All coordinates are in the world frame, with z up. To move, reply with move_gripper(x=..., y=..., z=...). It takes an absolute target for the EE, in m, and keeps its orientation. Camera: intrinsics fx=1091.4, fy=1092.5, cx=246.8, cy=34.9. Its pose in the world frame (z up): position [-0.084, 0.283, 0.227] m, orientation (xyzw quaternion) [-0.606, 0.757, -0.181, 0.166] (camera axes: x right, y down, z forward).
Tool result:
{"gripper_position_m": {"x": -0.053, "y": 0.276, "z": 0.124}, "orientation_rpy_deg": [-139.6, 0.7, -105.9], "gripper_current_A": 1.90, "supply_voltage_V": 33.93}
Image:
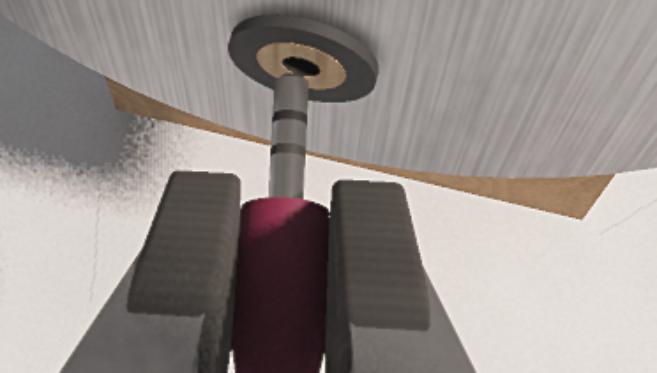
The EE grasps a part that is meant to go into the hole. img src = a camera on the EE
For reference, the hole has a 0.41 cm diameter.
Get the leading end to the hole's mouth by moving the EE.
move_gripper(x=-0.052, y=0.275, z=0.123)
